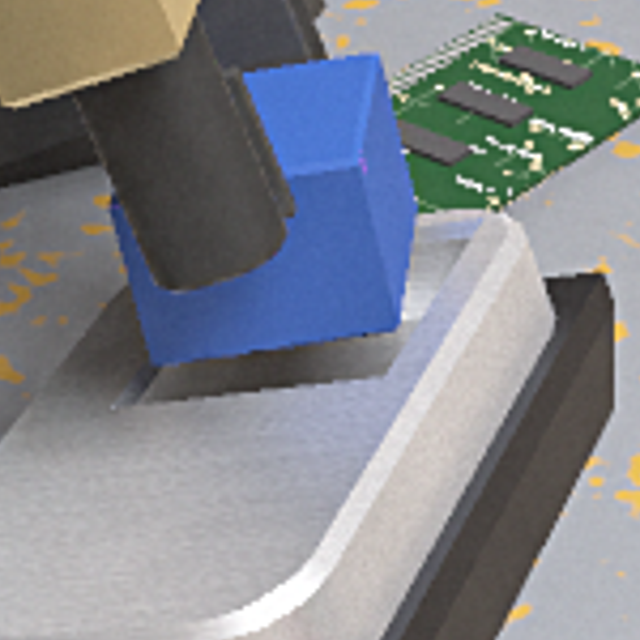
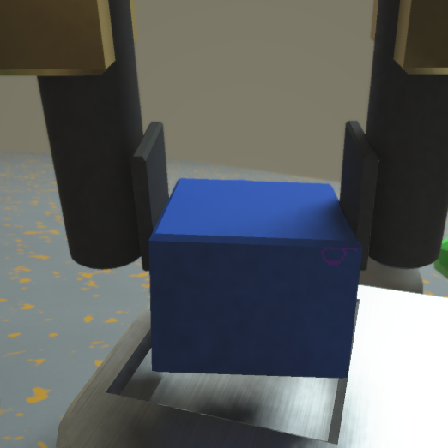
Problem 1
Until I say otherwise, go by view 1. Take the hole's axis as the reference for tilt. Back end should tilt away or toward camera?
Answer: away
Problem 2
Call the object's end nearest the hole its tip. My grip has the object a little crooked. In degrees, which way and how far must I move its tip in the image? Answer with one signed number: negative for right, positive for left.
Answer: -6°
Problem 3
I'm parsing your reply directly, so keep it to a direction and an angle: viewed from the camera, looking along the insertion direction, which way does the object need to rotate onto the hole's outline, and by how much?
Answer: clockwise 15°
